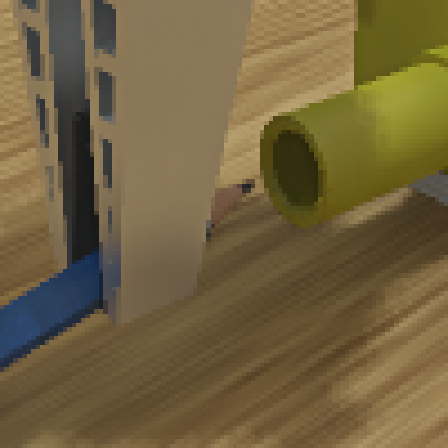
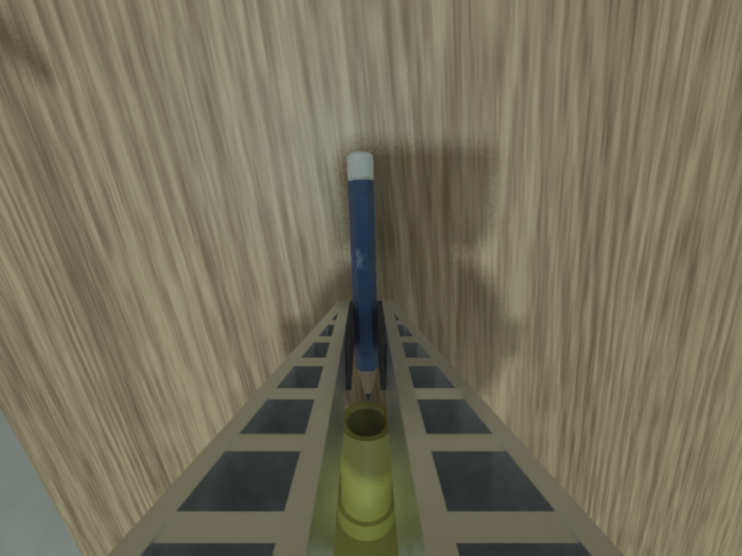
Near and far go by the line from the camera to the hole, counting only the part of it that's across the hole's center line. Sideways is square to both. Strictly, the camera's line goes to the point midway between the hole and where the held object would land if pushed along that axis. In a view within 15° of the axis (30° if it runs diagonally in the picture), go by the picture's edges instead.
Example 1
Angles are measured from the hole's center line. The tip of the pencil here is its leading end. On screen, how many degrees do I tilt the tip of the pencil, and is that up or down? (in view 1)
9°, down

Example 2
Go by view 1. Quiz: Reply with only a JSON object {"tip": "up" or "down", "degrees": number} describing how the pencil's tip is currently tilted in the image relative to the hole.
{"tip": "up", "degrees": 9}

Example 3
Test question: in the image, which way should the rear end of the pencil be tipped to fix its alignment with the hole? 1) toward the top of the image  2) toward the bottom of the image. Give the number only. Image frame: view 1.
1
